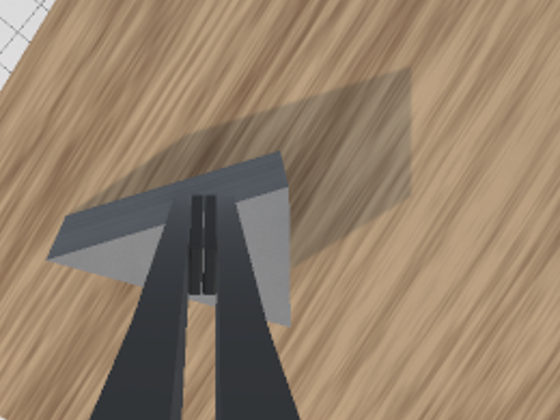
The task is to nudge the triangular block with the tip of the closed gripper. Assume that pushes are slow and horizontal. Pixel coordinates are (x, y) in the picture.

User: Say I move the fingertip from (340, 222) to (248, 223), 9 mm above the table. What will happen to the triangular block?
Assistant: It slides along with almost no turn.
